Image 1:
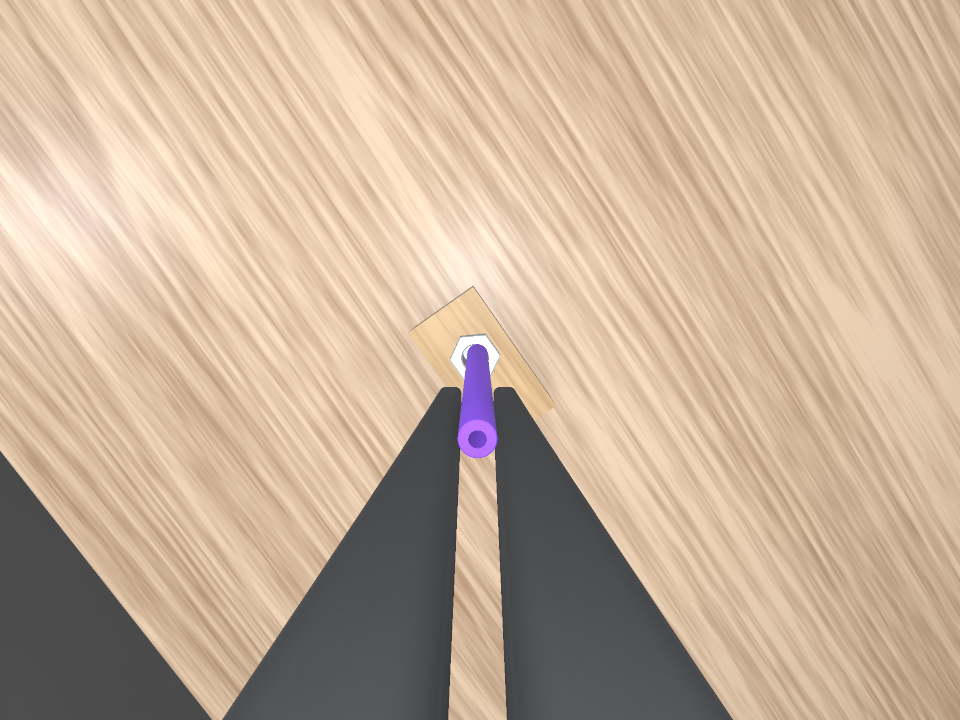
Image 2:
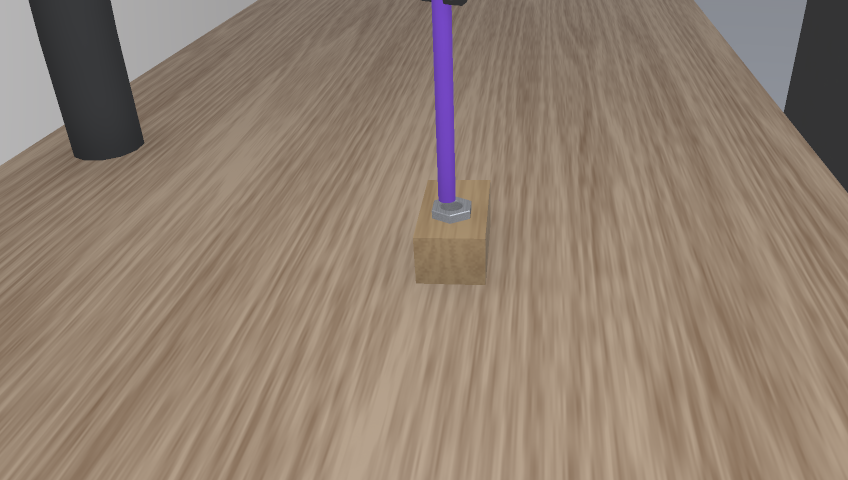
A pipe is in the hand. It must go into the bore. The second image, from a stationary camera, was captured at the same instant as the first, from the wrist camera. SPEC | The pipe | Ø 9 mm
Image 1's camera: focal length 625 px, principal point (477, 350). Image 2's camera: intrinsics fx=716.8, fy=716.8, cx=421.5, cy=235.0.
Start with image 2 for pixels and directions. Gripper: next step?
Move the pipe 2.3 mm to the right and 0.9 mm further from the camera. Then slide it straight in.
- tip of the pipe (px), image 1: (477, 354)
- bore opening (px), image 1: (475, 357)
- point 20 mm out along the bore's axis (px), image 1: (475, 364)
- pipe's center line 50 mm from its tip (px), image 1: (477, 374)
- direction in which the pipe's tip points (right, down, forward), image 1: [0.00, -0.14, 0.99]
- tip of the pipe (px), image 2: (447, 199)
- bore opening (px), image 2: (451, 205)
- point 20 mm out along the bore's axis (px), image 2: (450, 170)
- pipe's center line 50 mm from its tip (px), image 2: (444, 106)
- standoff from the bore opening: 4.1 mm
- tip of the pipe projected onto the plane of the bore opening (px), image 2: (447, 206)
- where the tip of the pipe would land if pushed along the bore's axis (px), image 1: (477, 352)
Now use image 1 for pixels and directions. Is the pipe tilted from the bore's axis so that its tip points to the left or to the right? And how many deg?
0 degrees
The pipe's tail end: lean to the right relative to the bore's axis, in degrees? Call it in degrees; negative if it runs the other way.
0
